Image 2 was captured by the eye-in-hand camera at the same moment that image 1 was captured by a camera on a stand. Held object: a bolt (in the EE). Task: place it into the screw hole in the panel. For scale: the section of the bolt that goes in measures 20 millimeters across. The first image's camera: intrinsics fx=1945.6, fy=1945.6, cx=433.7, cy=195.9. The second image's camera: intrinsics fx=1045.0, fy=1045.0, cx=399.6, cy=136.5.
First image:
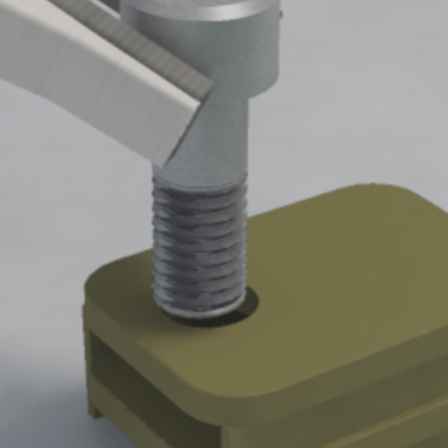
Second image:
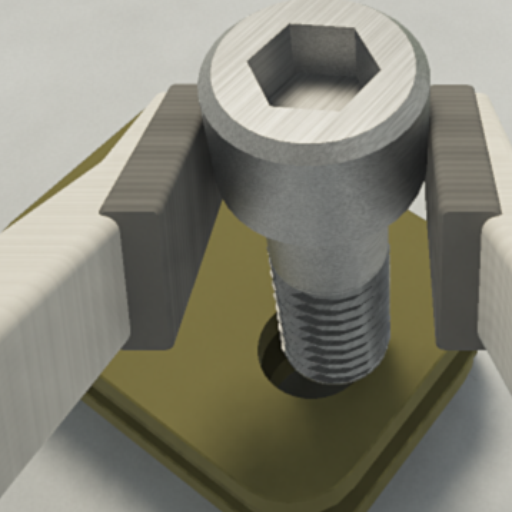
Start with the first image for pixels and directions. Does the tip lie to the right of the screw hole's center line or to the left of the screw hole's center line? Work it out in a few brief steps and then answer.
Tip at (199, 295), screw hole at (209, 302)
Gap along the axis ≈ 3.9 mm
Pushed straight in, it lands at (199, 311)
Its miss has a component of 10.1 px left
Scale that way ≈ 4.76 px/mm
Offset = 10.1 / 4.76 = 2.1 mm
Answer: left
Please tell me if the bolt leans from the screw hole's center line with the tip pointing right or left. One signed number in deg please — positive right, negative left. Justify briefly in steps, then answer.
Tip at (199, 295)
50 mm back along its center line: (200, 78)
If it were straight, that would be at (192, 77)
The difference has a component of 7.4 px right
At about 5.09 px/mm, that's 7.4 / 5.09 = 1.5 mm
Its top leans asin(1.5 / 50) = 2° that way, so its tip points left
Answer: -2
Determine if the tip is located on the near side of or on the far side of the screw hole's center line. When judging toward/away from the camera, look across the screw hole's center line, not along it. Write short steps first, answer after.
The first image: tip at (199, 295), screw hole at (209, 302)
The second image: tip at (336, 338), screw hole at (313, 346)
Let g be the gap along the axis, d the offset away from the first image's camera, and s the offset to the right in the first image
s ≈ -2.1 mm
In the first image it looks 1.4 mm out along the axis: 0.86 g + 0.51 d = 1.4
In the second image it looks 4.2 mm across the axis (right is positive): -0.97 d - 0.24 s = 4.2
Solving: g = 3.9 mm, d = -3.8 mm
Answer: near side
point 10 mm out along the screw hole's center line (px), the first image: (208, 261)
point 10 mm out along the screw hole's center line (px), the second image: (310, 319)
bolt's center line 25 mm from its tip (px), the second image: (330, 261)
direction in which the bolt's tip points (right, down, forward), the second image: [0.00, 0.65, 0.76]
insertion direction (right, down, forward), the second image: [-0.01, 0.63, 0.77]
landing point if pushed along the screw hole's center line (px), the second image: (337, 348)
